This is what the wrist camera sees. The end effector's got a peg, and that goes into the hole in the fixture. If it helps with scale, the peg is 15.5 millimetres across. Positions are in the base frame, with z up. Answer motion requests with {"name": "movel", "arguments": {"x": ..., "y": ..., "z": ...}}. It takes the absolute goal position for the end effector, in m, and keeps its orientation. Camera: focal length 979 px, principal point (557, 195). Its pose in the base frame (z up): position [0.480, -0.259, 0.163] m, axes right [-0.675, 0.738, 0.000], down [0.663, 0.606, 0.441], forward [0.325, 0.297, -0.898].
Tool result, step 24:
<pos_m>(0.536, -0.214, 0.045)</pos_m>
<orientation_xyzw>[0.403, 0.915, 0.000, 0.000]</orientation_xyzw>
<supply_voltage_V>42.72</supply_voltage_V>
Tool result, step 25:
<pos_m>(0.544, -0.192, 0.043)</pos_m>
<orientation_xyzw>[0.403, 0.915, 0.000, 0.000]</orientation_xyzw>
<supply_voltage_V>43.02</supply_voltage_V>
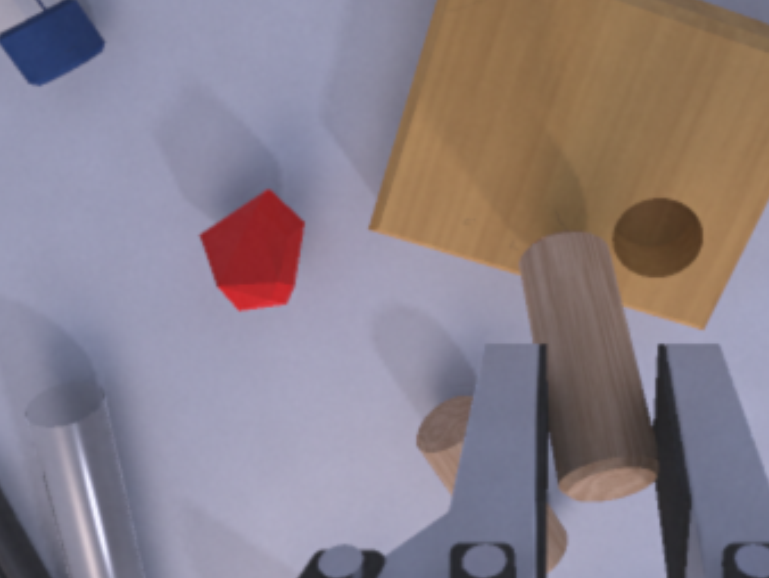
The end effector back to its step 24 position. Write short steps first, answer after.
Now at (0.544, -0.192, 0.043)
Move by (-0.008, -0.022, 0.002)
x: 0.544 - 0.008 = 0.536
y: -0.192 - 0.022 = -0.214
z: 0.043 + 0.002 = 0.045
So: {"name": "movel", "arguments": {"x": 0.536, "y": -0.214, "z": 0.045}}
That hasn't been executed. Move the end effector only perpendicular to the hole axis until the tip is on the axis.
{"name": "movel", "arguments": {"x": 0.533, "y": -0.180, "z": 0.043}}
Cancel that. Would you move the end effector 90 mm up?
{"name": "movel", "arguments": {"x": 0.544, "y": -0.192, "z": 0.133}}
